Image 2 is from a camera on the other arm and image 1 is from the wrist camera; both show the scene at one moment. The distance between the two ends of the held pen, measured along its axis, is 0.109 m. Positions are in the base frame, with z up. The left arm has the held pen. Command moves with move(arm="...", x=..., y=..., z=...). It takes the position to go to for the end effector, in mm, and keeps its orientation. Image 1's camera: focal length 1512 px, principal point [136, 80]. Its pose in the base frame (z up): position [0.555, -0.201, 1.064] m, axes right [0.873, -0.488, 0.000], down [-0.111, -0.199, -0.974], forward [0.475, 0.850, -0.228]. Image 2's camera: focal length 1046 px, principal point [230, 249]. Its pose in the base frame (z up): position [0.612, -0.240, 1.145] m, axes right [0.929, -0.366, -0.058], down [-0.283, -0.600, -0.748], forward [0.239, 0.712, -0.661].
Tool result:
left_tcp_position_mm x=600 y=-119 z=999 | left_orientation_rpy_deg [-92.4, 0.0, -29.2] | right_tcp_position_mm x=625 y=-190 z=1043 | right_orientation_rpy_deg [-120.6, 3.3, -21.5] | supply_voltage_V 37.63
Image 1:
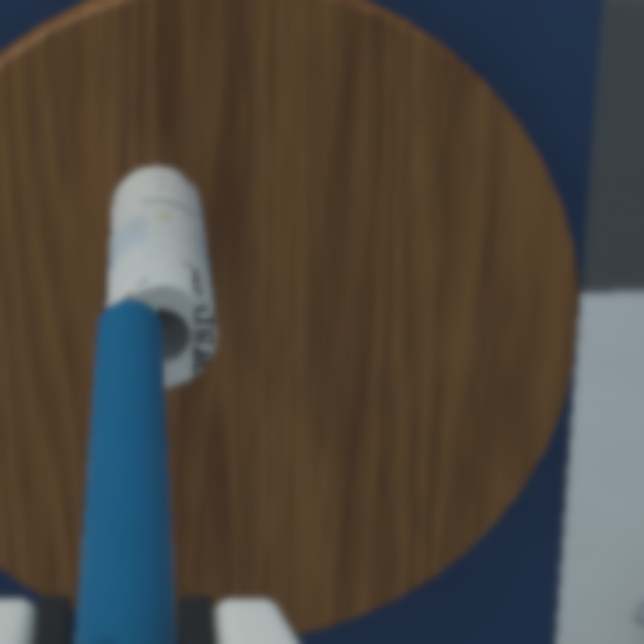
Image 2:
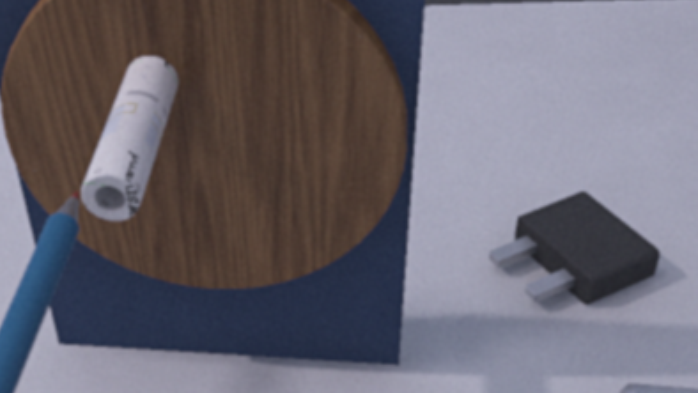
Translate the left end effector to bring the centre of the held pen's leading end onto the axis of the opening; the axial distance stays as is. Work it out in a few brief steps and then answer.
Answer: Now at x=600 y=-119 z=999
Move by x=4 y=-2 z=-10
x: 600 + 4 = 604
y: -119 - 2 = -121
z: 999 - 10 = 989
Answer: move(arm="left", x=604, y=-121, z=989)

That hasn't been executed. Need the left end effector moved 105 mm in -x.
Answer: move(arm="left", x=495, y=-119, z=999)
